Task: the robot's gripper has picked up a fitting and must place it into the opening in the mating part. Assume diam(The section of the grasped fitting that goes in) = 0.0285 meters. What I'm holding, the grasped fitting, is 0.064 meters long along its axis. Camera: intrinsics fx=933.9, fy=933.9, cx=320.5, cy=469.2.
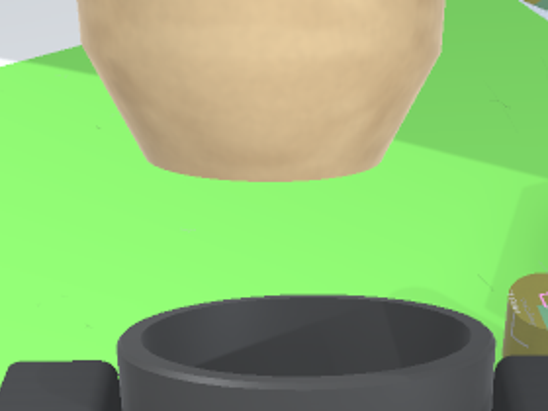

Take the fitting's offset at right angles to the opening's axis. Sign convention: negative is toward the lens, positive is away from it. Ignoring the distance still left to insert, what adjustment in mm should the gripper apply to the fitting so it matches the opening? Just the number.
-1.7
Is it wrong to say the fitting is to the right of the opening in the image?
Yes
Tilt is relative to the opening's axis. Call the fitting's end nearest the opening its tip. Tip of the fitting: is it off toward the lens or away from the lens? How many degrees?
Away from the lens, 8.1°
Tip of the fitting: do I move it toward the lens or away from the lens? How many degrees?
Toward the lens, 8.1°
